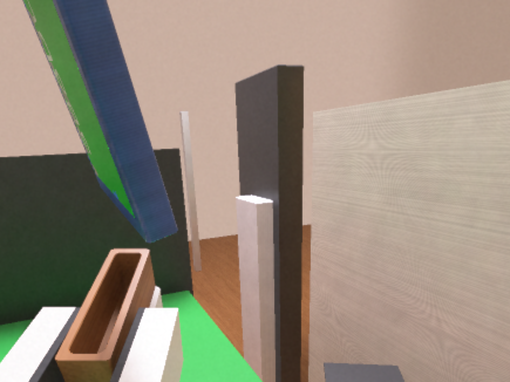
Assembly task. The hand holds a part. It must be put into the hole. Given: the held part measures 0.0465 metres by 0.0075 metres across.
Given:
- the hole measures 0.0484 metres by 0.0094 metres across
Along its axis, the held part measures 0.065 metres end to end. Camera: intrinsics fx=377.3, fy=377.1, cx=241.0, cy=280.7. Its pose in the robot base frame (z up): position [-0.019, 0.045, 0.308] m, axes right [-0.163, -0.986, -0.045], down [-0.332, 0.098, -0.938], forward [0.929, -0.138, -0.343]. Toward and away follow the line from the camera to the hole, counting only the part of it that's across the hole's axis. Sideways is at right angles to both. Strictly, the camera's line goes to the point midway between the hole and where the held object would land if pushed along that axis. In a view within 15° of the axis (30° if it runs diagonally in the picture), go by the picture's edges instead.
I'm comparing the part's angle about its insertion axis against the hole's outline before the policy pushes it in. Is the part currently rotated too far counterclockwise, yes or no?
Yes.

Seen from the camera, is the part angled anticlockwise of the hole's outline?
Yes

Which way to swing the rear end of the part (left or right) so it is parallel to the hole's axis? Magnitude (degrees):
Right, 9°

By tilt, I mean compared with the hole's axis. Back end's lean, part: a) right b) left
b

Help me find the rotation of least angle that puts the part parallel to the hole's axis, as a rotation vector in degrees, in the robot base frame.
[9, -1, 3]

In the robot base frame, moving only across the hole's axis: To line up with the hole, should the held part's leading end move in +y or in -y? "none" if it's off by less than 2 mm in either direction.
+y

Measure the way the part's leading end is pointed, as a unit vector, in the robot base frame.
[0.26, -0.17, -0.95]
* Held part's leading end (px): (133, 205)
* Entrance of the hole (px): (110, 294)
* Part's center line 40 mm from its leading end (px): (66, 25)
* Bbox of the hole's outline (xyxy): [69, 252, 140, 353]
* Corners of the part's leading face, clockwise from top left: (100, 187), (123, 179), (179, 231), (148, 244)
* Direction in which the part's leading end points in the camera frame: [0.17, 0.79, 0.59]
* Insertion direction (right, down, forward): [0.00, 0.80, 0.60]
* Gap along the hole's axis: 29.8 mm
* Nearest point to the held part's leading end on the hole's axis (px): (87, 206)
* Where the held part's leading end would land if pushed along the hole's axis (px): (149, 294)
